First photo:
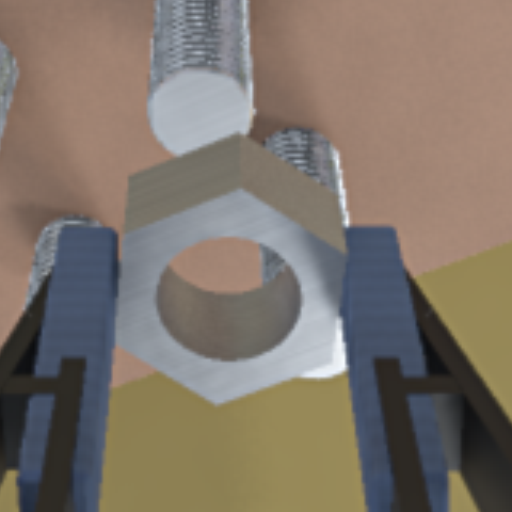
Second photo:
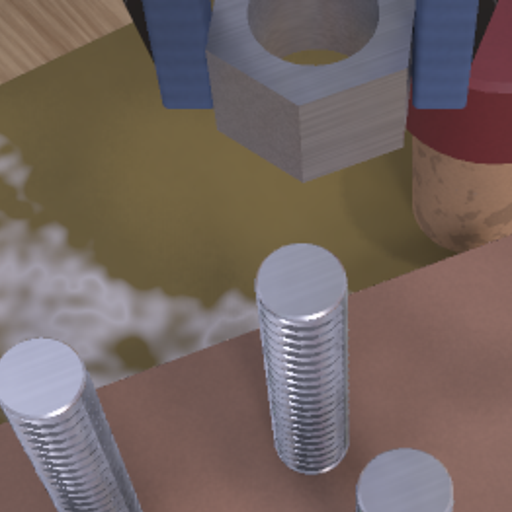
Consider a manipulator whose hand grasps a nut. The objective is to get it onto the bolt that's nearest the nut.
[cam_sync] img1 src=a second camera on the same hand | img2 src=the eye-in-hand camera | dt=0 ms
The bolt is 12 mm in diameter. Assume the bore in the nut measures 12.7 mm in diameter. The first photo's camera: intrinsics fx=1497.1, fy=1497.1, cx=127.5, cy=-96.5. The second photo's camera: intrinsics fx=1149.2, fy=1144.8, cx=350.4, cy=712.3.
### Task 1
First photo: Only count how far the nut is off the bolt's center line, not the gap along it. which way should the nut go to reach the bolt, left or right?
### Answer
left
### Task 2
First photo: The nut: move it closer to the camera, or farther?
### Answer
Farther
